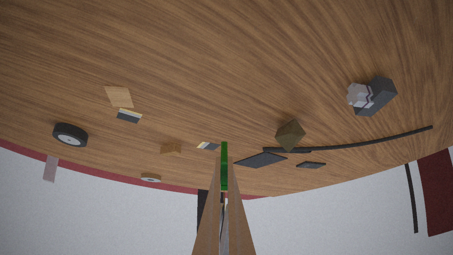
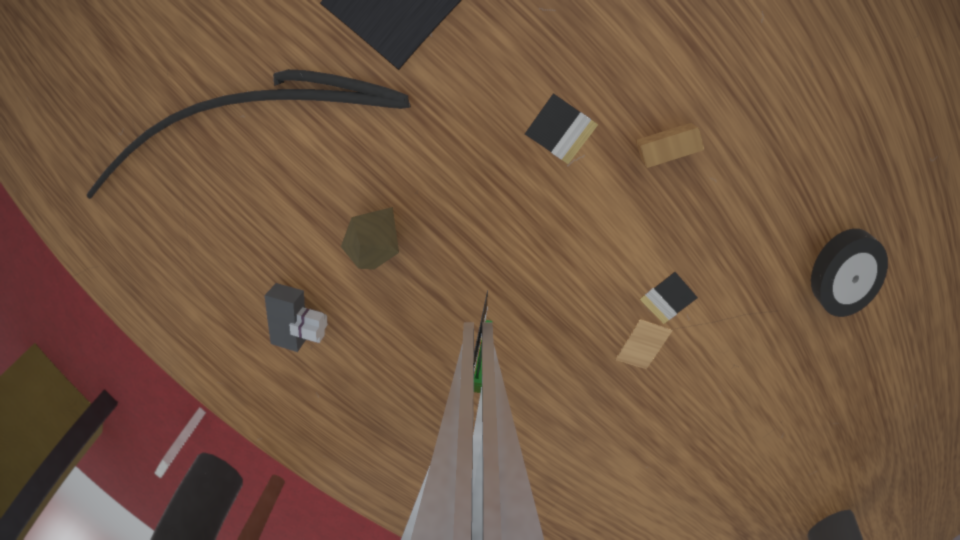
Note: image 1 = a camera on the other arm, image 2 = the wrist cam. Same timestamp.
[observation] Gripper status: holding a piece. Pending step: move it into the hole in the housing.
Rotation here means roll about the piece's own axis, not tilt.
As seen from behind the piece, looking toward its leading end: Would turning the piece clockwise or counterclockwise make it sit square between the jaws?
counterclockwise
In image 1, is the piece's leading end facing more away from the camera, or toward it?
toward
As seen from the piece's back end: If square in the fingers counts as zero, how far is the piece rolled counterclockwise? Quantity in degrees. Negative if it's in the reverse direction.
-11.4
